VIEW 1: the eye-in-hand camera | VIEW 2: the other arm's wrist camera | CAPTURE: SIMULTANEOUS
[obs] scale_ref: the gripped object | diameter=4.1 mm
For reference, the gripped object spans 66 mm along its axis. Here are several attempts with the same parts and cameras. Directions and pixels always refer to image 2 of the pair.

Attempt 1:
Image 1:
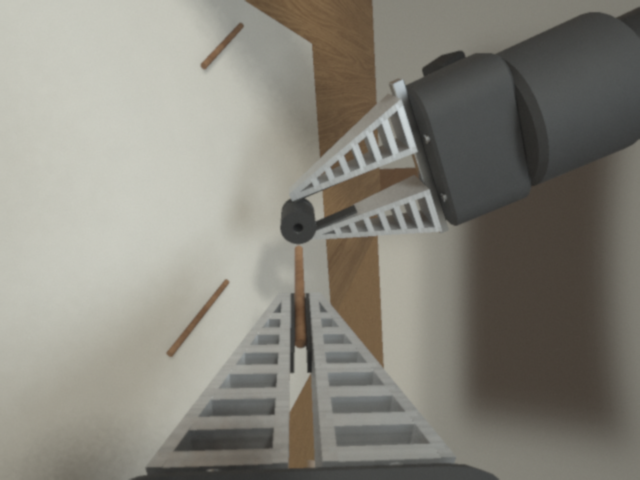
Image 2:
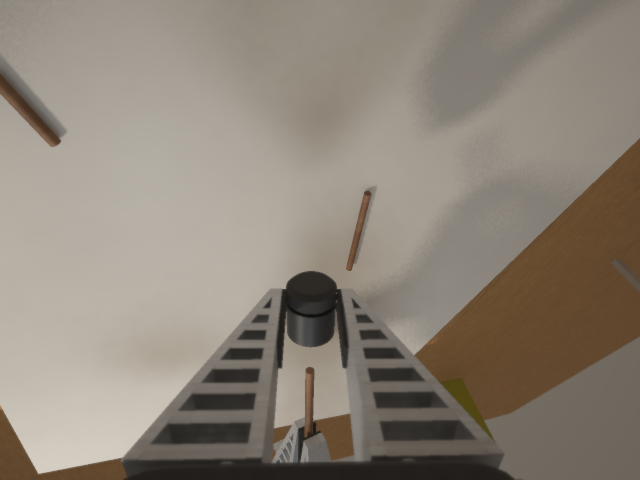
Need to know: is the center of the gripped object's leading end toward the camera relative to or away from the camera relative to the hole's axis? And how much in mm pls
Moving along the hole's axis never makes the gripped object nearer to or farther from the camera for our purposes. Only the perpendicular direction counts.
0.0 mm

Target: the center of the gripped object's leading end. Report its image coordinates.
(309, 370)

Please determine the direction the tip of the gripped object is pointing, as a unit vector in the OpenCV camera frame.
[0.03, -0.88, -0.48]

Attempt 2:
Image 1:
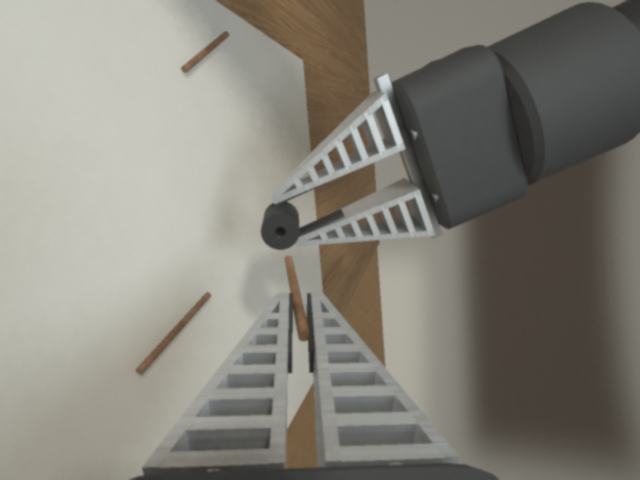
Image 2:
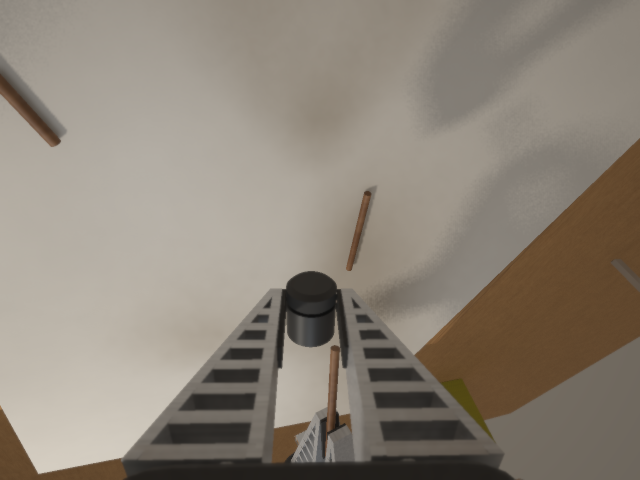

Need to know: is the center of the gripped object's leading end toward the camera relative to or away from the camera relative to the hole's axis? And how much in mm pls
1.1 mm away

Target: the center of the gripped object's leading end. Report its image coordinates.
(335, 348)

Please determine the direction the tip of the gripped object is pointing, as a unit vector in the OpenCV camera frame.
[0.03, -0.92, -0.38]

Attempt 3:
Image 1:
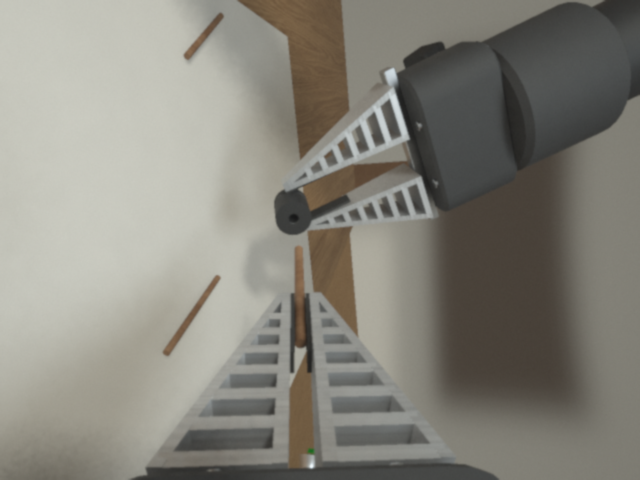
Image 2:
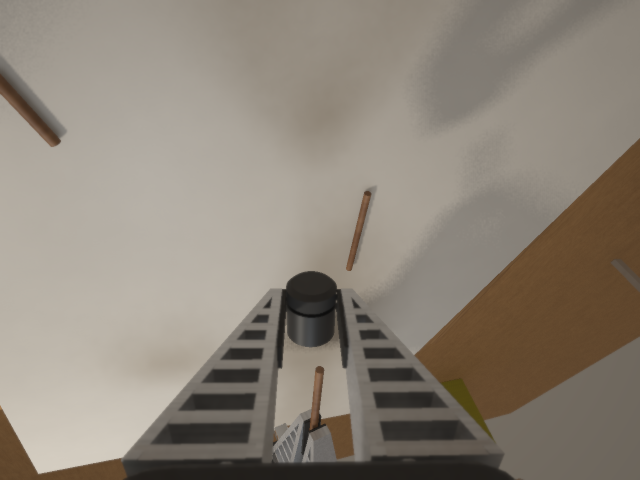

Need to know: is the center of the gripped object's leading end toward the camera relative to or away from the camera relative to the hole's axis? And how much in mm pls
2.0 mm away

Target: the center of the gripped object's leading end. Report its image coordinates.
(319, 369)

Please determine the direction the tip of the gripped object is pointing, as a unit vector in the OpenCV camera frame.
[0.07, -0.84, -0.54]

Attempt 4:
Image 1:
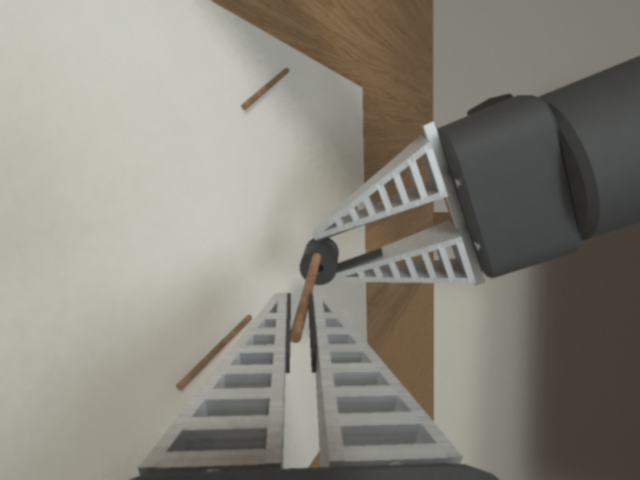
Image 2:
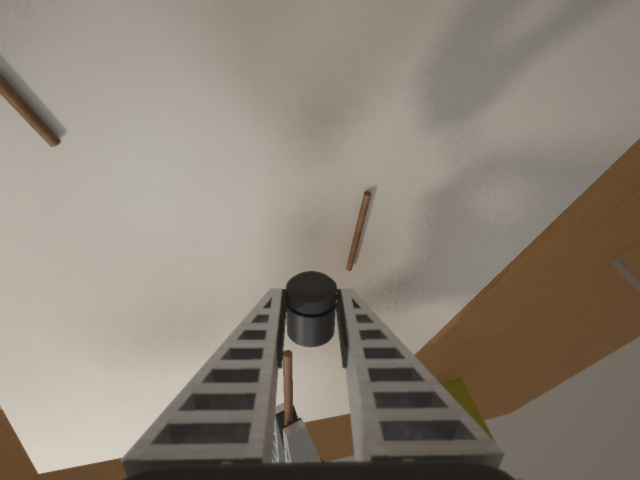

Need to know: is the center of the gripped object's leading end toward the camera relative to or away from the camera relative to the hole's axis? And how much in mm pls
4.3 mm toward

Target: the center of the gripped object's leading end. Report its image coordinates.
(287, 353)

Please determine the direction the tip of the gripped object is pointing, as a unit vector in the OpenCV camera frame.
[0.03, -0.88, -0.48]
